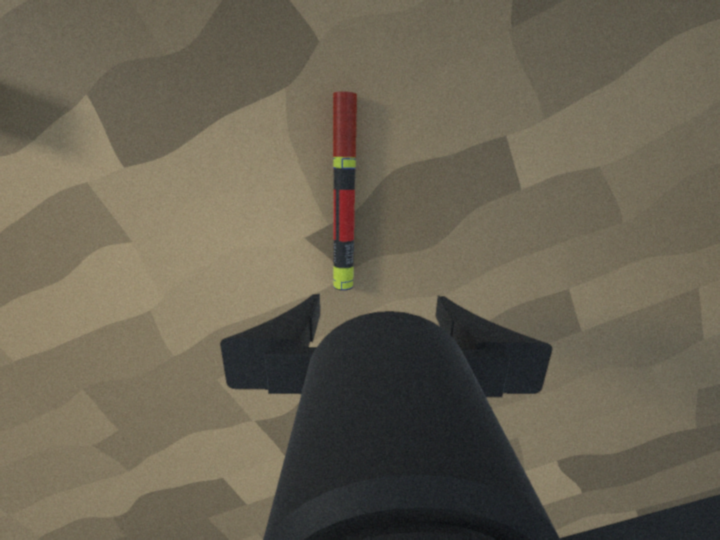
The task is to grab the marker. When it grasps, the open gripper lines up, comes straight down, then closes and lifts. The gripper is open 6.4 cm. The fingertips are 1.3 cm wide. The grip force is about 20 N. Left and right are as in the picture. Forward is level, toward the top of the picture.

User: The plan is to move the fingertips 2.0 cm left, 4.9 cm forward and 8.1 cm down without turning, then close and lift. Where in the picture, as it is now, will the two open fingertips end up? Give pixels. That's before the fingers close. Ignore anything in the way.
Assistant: (304, 197) and (390, 199)

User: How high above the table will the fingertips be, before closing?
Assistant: 0.7 cm

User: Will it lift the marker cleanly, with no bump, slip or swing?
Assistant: Yes
